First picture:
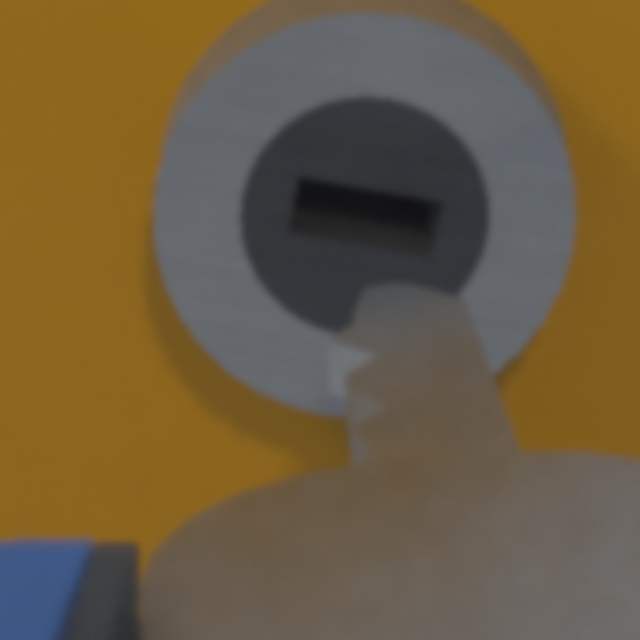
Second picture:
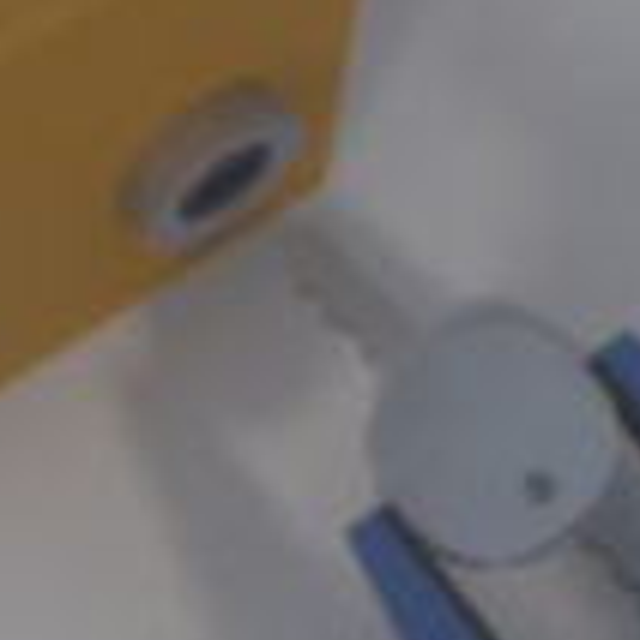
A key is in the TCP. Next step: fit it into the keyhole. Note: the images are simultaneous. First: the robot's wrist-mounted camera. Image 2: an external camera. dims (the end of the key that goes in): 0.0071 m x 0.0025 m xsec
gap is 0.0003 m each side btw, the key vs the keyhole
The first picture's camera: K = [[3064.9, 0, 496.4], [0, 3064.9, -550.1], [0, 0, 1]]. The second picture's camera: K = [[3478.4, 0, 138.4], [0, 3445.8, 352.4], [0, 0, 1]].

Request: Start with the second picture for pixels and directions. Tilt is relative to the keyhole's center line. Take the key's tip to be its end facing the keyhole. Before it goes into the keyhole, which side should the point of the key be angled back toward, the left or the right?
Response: It should be angled back toward the right.

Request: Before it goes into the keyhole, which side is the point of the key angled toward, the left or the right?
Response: It's angled toward the left.

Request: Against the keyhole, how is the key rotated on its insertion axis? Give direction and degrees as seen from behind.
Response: Anticlockwise 12.6°

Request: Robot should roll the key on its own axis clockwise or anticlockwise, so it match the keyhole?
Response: clockwise

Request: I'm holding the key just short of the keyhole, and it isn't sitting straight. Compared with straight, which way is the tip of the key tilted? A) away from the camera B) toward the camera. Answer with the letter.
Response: A

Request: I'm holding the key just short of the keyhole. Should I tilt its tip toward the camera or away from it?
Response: Toward the camera.

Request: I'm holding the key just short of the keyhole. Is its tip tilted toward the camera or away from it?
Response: Away from the camera.

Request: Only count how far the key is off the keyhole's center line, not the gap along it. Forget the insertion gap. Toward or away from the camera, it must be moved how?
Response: Toward the camera

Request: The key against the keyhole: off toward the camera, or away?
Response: away

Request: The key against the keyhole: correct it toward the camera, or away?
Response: toward the camera

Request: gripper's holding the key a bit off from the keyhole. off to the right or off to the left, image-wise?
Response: to the right

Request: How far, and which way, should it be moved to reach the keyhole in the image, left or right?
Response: 1 mm left
